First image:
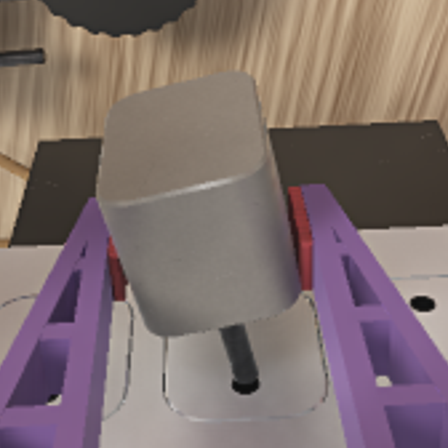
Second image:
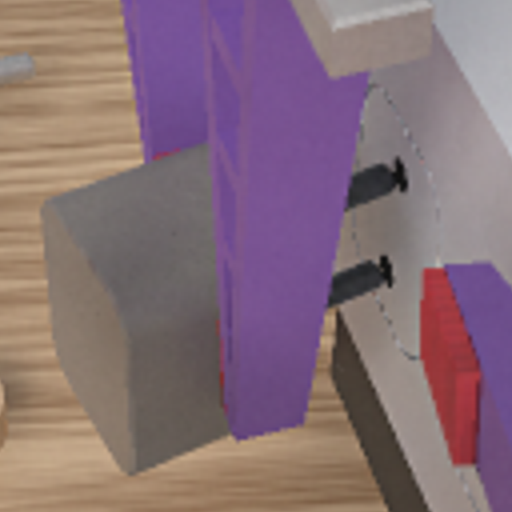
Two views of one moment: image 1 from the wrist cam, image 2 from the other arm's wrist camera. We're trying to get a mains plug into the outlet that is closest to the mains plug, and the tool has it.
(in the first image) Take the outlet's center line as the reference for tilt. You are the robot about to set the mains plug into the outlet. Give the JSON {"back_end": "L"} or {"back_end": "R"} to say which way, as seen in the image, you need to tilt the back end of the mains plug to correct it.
{"back_end": "R"}

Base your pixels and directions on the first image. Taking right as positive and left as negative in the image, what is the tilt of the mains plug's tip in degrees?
11°
